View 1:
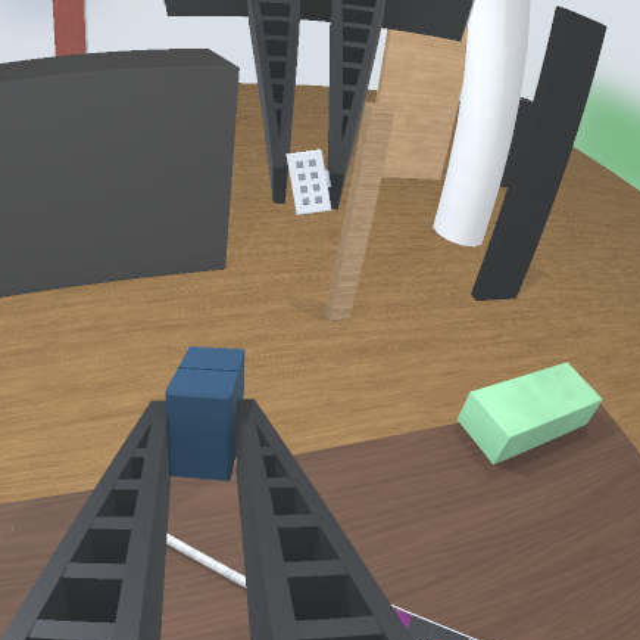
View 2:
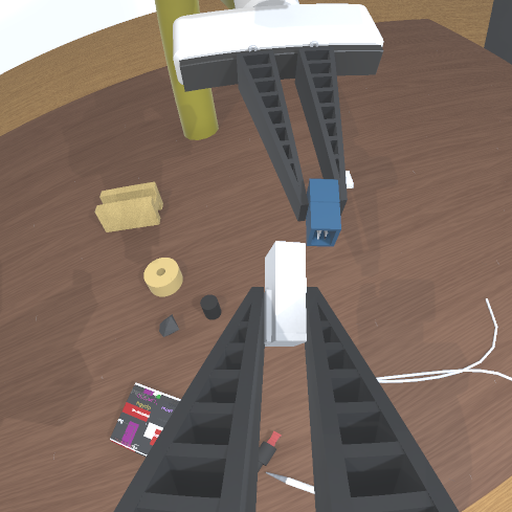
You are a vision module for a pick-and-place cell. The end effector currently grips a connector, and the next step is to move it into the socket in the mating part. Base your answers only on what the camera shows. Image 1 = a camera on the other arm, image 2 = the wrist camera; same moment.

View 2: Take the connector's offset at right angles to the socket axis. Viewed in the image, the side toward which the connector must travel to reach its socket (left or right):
Right

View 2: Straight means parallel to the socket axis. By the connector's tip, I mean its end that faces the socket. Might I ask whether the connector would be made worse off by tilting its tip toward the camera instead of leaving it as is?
Yes

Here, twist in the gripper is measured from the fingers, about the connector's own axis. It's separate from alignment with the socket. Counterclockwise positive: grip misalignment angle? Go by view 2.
-14°

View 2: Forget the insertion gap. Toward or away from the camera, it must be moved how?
Away from the camera

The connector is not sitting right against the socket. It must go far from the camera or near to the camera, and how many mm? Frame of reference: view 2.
Far from the camera, by 46 mm.

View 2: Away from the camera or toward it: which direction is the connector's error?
Toward the camera.

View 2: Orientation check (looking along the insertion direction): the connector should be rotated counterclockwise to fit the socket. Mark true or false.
True

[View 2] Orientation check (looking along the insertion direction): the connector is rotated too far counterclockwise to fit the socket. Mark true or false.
False
